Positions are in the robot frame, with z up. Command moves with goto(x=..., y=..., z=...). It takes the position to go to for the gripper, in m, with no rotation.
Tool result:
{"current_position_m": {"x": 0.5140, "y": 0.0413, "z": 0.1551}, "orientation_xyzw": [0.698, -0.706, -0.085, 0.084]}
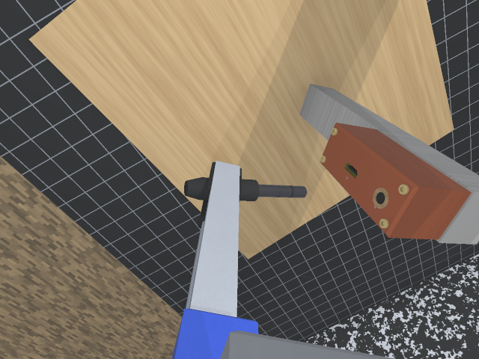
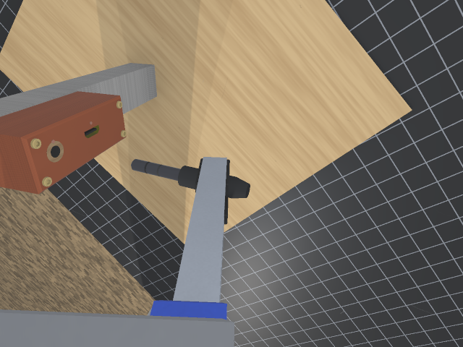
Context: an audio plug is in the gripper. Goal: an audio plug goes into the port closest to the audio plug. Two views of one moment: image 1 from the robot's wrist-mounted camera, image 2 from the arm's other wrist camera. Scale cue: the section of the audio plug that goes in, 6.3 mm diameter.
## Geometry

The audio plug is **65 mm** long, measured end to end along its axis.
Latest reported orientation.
[0.698, -0.706, -0.085, 0.084]
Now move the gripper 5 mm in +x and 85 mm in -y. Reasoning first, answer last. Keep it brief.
Now at {"x": 0.5140, "y": 0.0413, "z": 0.1551}
Move by {"x": 0.0050, "y": -0.0850, "z": 0.0000}
x: 0.5140 + 0.0050 = 0.5190
y: 0.0413 - 0.0850 = -0.0437
z: 0.1551 + 0.0000 = 0.1551
So: goto(x=0.5190, y=-0.0437, z=0.1551)
